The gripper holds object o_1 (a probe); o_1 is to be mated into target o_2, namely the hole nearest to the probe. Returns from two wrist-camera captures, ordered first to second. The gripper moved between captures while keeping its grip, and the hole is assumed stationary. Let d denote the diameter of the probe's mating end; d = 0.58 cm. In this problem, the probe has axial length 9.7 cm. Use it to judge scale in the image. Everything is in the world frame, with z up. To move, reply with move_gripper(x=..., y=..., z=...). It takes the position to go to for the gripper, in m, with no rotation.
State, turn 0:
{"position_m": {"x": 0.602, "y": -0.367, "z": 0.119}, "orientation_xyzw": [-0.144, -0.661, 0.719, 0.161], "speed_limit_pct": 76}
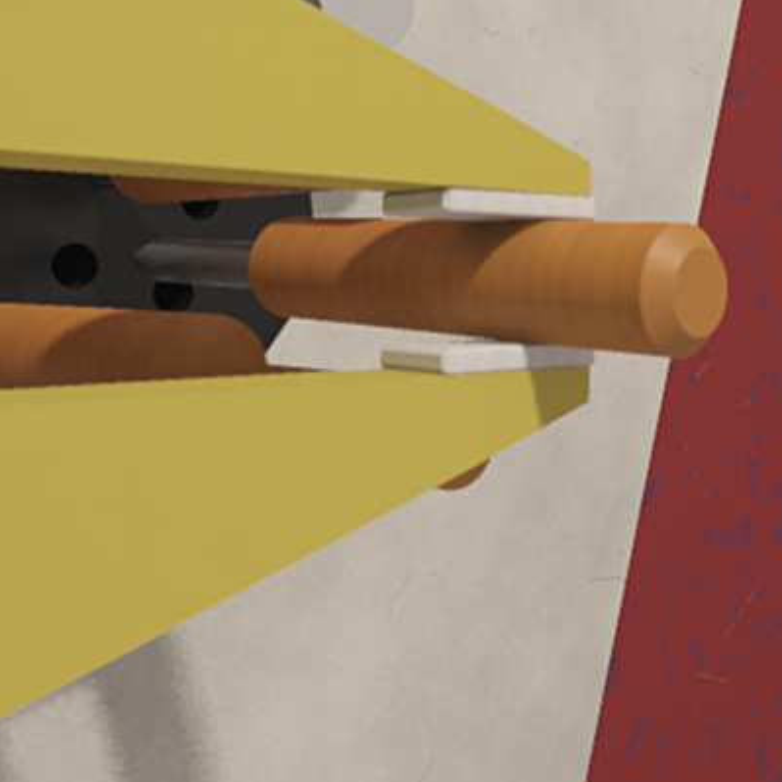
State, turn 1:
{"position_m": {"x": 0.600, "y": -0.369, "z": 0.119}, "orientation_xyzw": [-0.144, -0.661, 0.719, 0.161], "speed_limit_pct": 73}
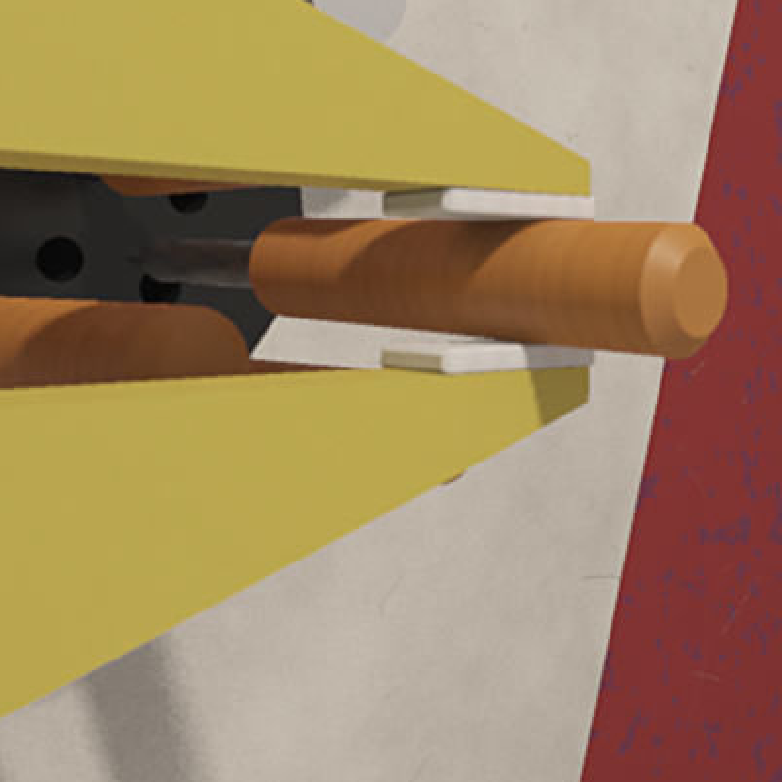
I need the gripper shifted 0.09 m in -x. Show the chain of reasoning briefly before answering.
Now at {"x": 0.600, "y": -0.369, "z": 0.119}
Move by {"x": -0.090, "y": 0.000, "z": 0.000}
x: 0.600 - 0.090 = 0.510
y: -0.369 + 0.000 = -0.369
z: 0.119 + 0.000 = 0.119
So: move_gripper(x=0.510, y=-0.369, z=0.119)
